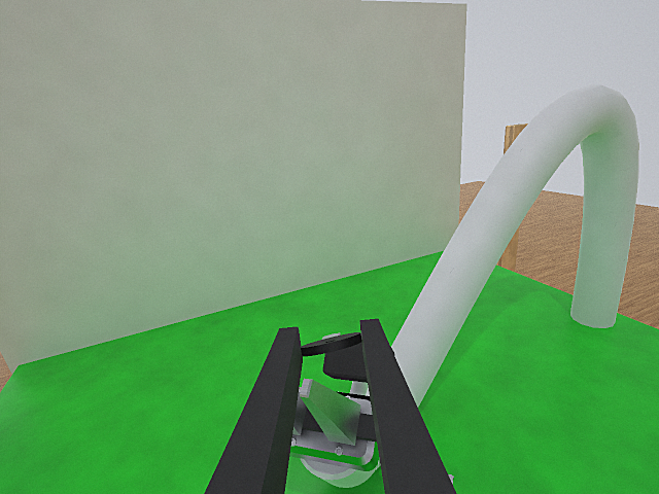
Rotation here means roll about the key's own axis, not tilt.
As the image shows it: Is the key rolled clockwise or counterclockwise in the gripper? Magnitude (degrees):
8° counterclockwise
